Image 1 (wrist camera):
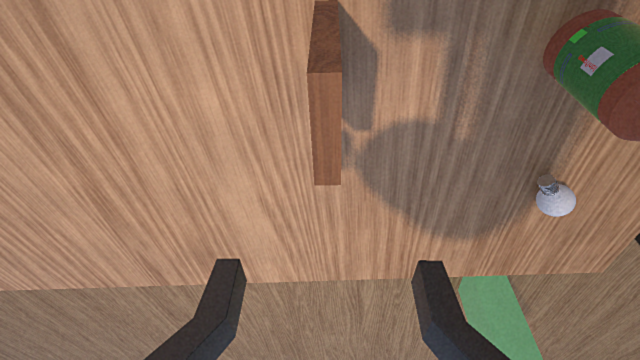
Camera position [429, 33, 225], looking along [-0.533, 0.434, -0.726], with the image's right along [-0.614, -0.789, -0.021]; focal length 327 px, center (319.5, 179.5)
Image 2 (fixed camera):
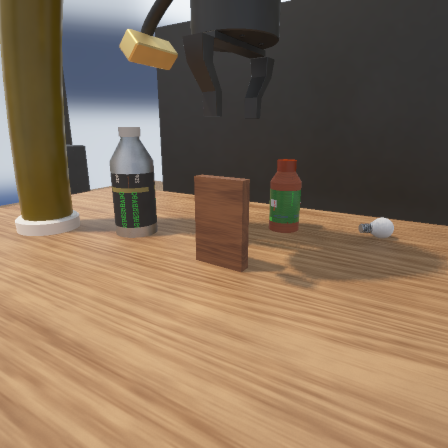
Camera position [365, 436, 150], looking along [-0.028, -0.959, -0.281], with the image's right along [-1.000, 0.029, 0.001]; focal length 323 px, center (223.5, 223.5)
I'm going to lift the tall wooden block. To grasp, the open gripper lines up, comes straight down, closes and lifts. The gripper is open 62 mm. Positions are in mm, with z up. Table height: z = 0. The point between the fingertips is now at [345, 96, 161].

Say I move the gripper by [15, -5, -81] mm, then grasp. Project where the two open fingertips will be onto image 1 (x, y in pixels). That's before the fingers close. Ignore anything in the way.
[258, 113] and [380, 113]

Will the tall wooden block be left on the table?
No.
